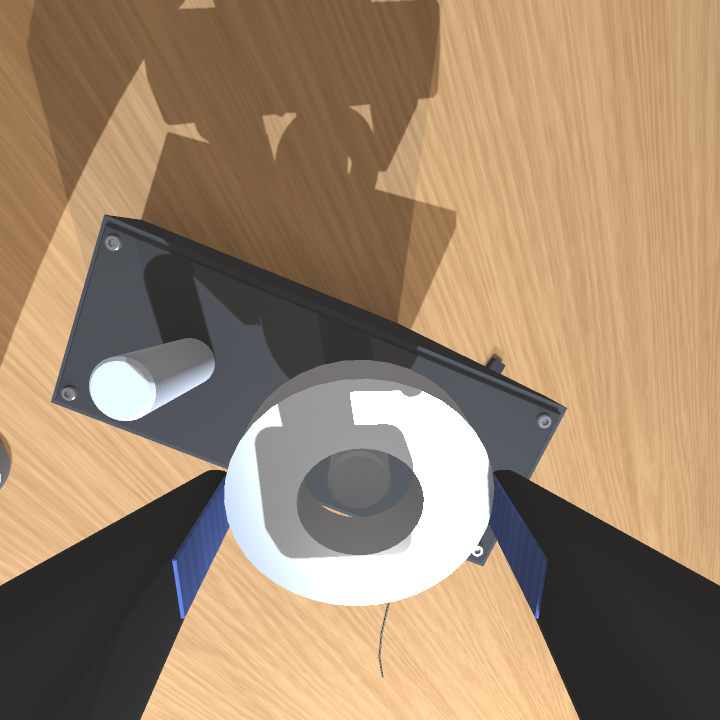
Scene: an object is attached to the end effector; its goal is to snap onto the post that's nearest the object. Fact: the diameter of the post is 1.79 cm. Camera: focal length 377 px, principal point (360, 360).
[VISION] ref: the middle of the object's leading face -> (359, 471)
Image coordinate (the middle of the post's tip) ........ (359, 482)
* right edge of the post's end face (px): (387, 482)
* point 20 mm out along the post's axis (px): (359, 526)
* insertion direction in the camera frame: [0.00, -0.17, 0.98]
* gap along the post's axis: 8 mm
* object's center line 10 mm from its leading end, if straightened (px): (358, 491)
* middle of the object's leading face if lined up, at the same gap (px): (359, 497)
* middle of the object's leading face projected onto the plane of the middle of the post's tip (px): (359, 458)

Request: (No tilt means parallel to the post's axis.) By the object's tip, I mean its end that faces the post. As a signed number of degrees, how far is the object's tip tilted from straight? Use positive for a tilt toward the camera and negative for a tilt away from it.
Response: +8°

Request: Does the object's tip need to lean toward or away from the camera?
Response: It needs to lean away from the camera.

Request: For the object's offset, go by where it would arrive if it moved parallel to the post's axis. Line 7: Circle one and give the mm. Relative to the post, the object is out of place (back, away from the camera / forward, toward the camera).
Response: Forward, toward the camera, 7 mm

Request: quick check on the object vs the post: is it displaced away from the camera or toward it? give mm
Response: toward the camera, 7 mm
